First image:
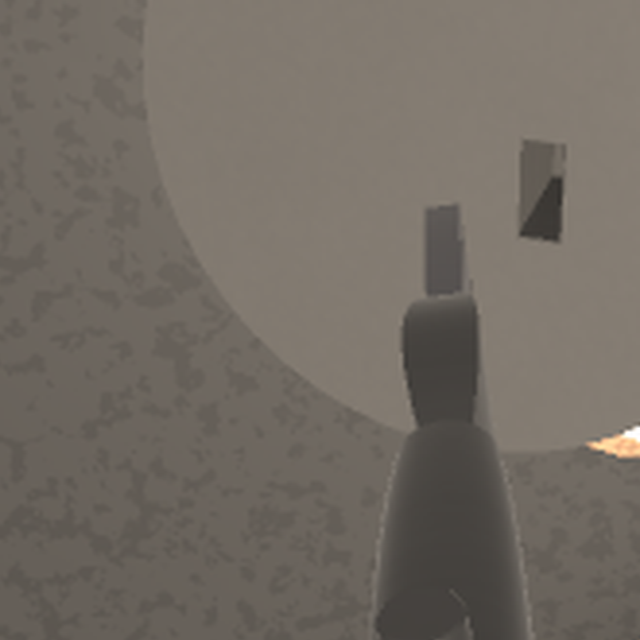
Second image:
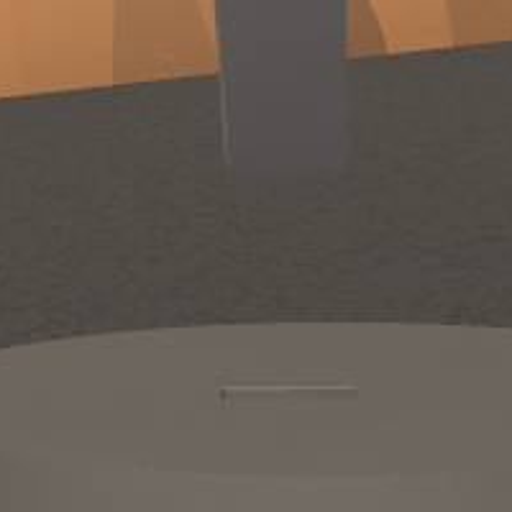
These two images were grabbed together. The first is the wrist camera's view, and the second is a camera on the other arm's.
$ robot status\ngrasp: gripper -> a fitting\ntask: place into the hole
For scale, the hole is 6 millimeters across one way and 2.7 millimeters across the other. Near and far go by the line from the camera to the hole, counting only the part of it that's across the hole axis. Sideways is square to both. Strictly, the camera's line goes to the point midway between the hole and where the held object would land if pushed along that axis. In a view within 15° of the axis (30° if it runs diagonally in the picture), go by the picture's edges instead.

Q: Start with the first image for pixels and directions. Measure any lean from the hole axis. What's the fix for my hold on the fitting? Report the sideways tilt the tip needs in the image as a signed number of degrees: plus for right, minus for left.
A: 15°

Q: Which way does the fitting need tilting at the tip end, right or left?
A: Right

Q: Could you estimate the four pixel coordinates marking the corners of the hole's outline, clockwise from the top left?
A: (520, 140), (564, 146), (559, 242), (517, 236)

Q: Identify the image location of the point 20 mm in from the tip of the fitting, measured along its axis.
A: (453, 433)

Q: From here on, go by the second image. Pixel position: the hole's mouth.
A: (288, 392)

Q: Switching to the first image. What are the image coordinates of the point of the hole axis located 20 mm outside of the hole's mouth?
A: (451, 343)

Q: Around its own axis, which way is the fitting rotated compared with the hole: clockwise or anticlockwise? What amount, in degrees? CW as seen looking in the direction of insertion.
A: 9° anticlockwise

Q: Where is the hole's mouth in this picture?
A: (540, 192)

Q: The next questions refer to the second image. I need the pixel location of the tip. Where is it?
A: (286, 168)

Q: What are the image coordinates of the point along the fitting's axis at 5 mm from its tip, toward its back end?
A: (281, 41)

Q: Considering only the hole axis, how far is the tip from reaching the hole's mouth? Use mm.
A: 9.2 mm

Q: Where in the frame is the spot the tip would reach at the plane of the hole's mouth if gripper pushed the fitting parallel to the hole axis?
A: (290, 380)

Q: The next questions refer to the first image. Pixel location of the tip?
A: (448, 247)

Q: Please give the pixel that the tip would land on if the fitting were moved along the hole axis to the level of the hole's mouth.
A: (489, 183)

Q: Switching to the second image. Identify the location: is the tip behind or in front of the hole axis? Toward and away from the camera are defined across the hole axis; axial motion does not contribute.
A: Behind

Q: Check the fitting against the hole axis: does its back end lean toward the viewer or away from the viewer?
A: Toward

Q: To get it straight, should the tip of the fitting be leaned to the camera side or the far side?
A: Lean it 16° to the camera side.
